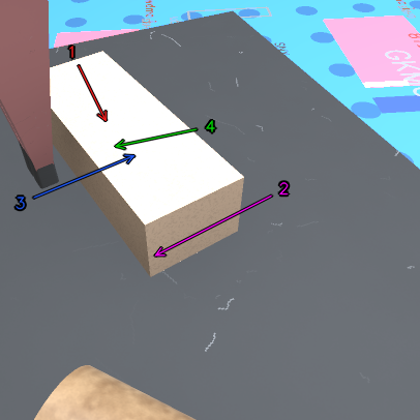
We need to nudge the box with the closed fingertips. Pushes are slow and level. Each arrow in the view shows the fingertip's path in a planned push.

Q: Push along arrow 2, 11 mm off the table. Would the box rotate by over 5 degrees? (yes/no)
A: yes
